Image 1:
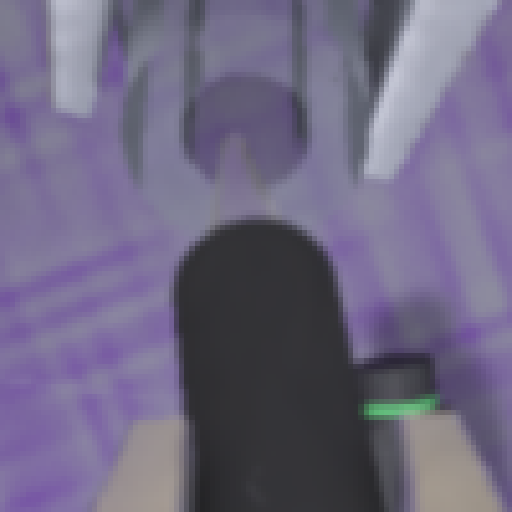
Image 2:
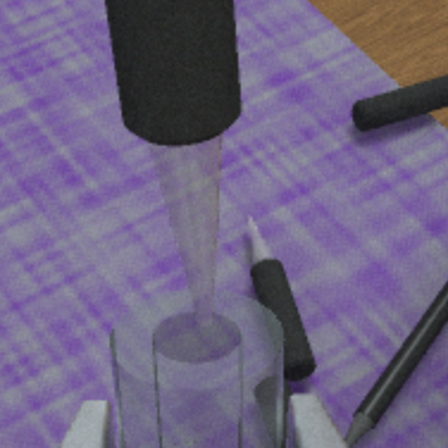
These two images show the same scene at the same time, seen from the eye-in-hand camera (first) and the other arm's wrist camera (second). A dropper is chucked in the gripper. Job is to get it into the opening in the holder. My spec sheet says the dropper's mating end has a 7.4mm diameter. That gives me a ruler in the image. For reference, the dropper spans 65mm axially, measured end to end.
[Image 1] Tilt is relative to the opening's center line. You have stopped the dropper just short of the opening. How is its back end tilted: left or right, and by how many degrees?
Right, 4°

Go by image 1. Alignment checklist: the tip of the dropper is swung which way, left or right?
left

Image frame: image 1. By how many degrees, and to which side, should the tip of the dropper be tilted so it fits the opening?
4° to the right

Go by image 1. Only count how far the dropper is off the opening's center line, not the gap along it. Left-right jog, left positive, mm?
-1.0 mm

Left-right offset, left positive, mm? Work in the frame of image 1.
1.0 mm

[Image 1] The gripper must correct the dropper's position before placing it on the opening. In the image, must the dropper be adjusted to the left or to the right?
To the right
